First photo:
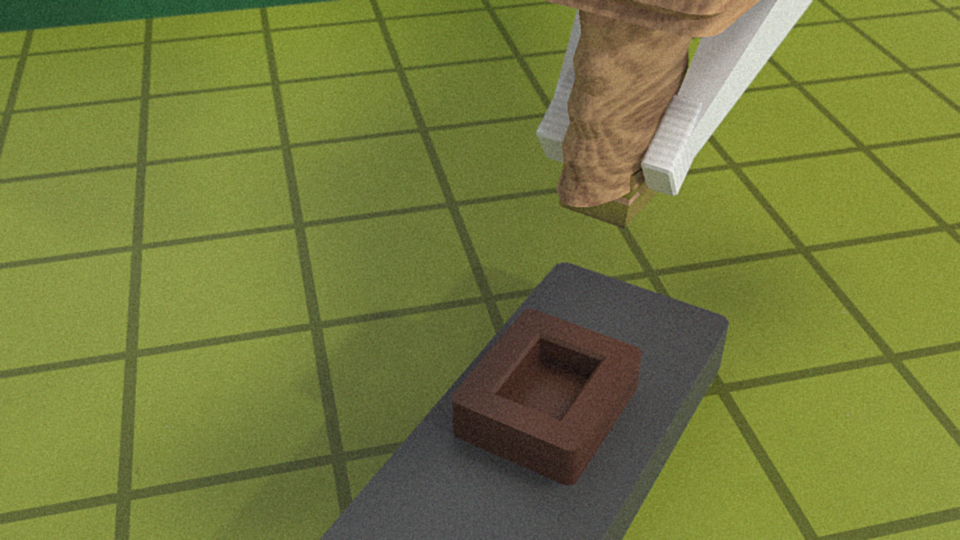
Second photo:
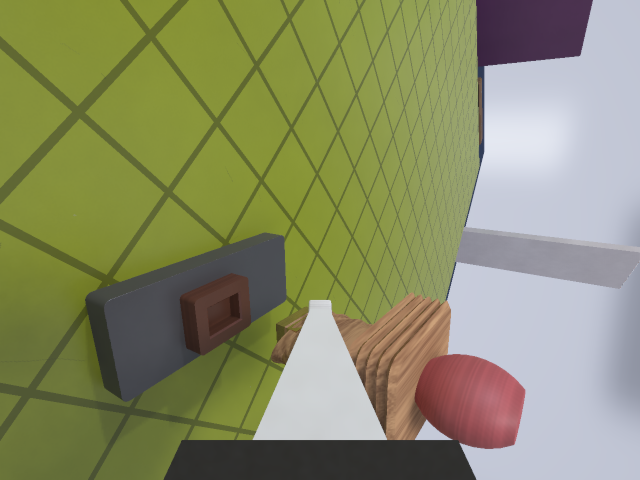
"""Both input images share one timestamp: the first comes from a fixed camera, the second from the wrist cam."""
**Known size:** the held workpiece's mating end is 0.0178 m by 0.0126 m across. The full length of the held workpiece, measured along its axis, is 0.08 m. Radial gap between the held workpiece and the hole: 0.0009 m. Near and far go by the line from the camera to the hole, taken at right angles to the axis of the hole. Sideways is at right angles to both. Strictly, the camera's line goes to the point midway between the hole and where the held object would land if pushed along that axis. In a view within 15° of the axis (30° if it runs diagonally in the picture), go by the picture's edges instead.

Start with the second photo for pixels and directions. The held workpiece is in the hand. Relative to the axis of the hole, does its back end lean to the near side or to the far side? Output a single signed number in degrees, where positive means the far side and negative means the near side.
-5

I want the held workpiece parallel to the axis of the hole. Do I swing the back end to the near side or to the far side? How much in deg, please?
far side, 5°

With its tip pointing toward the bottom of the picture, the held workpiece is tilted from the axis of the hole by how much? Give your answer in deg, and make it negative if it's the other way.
-2

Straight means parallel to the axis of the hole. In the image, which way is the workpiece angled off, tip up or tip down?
Tip up

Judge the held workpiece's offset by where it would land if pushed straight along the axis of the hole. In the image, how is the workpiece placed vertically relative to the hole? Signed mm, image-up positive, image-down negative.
+3.3 mm

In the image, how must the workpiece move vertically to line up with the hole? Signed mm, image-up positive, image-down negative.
-3.3 mm

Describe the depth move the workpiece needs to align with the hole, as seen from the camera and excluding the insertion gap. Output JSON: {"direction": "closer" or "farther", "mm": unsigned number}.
{"direction": "farther", "mm": 9.0}

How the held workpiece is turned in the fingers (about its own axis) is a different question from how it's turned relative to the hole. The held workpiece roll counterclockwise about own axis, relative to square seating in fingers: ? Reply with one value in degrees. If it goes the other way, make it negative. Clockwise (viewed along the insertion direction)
0
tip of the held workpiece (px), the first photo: [612, 197]
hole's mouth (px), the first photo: [549, 374]
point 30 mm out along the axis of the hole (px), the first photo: [555, 257]
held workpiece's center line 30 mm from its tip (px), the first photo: [638, 36]
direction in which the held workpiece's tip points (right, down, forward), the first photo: [-0.06, 0.82, 0.56]
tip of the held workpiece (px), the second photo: [291, 328]
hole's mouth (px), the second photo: [225, 314]
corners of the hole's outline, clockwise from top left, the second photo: [208, 309], [239, 293], [241, 318], [211, 337]
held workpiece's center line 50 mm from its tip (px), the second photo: [411, 374]
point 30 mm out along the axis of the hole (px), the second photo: [274, 331]
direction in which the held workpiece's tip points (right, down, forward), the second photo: [-0.80, -0.14, 0.58]
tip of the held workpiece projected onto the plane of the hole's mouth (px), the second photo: [216, 303]
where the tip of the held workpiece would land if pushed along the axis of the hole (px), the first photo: [595, 372]
